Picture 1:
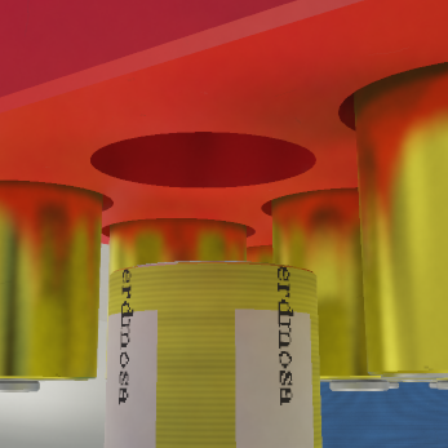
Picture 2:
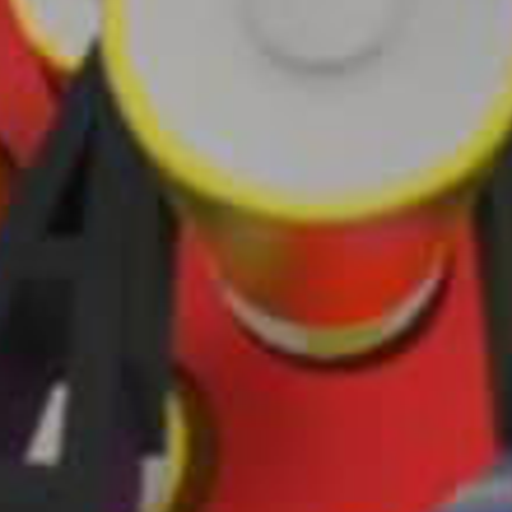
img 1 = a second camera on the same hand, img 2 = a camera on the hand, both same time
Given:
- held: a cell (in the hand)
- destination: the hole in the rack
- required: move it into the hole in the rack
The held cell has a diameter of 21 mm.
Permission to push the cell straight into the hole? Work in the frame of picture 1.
Yes. It's lined up and straight, so slide it straight in.

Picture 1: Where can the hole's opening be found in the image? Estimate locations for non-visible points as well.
(203, 163)

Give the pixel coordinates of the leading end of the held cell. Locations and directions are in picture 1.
(213, 273)

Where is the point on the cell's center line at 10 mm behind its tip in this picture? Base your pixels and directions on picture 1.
(213, 374)

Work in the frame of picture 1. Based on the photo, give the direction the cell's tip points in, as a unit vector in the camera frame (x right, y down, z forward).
[0.00, -0.96, 0.27]

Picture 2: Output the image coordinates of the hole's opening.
(336, 258)

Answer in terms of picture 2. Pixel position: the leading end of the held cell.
(326, 244)

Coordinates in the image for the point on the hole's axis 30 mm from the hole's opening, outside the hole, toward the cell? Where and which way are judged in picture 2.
(336, 202)

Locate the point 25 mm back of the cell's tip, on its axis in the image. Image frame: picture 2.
(324, 191)

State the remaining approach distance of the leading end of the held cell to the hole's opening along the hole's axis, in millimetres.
11.7 mm

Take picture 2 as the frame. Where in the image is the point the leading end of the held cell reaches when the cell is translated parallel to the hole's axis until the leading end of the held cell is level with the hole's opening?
(326, 263)

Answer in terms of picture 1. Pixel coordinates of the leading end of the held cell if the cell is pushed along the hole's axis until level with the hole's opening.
(212, 162)
